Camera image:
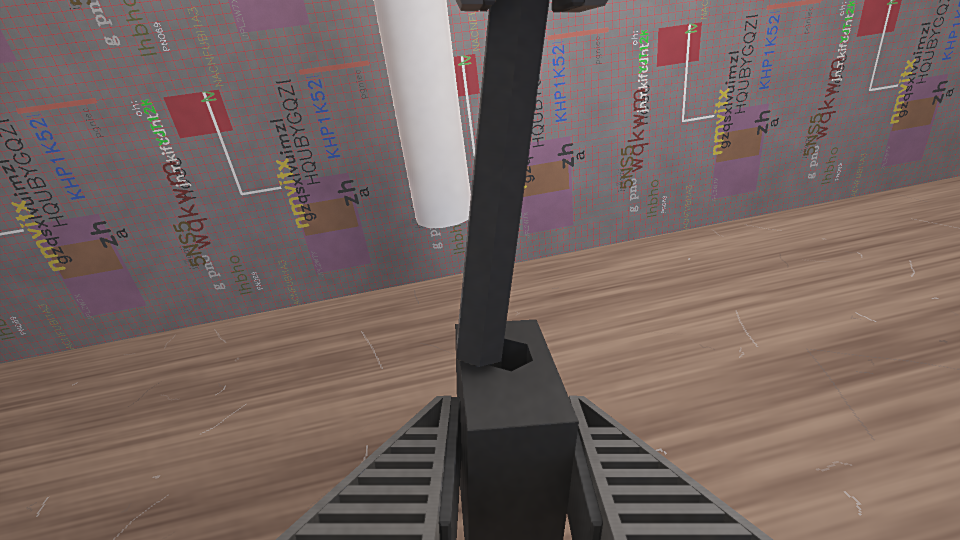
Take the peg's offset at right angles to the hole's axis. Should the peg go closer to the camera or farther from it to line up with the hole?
Farther
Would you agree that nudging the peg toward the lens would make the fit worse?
Yes
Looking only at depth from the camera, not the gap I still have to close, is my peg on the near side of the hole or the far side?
It's on the near side.
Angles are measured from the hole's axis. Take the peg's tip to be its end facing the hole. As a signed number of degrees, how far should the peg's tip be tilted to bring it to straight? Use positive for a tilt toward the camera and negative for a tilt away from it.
-8°
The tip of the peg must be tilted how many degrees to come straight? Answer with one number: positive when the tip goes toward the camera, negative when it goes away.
-8°
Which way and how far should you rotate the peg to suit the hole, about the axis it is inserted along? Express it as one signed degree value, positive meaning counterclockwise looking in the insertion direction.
+4°
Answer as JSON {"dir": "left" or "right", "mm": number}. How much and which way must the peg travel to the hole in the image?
{"dir": "right", "mm": 5}
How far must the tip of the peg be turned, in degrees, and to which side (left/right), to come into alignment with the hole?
5 degrees, right
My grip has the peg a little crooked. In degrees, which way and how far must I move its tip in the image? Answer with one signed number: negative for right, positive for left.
-5°
